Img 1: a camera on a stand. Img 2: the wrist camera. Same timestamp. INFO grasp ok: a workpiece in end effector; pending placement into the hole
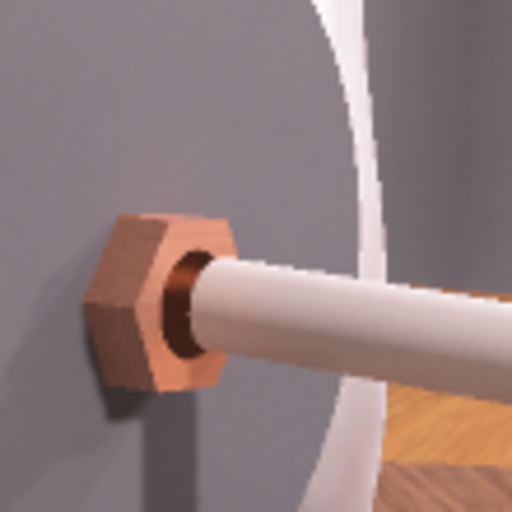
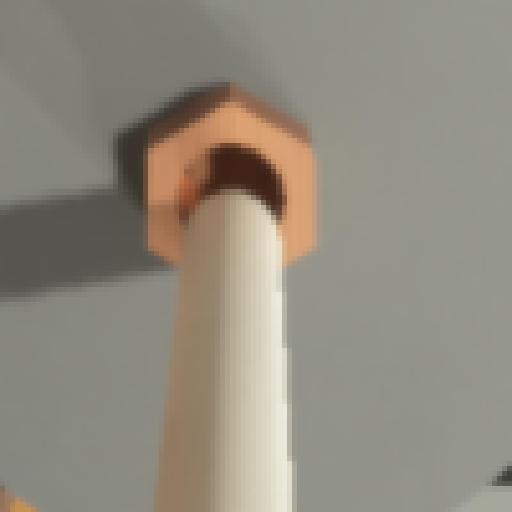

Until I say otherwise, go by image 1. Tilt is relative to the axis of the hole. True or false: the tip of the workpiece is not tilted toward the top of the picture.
False
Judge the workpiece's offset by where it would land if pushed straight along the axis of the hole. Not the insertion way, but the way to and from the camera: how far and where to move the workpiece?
5.5 mm closer to the camera
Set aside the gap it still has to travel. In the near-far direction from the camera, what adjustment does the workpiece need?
Move it nearer the camera.
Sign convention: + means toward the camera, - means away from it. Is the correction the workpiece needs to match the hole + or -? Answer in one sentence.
The correction is +.
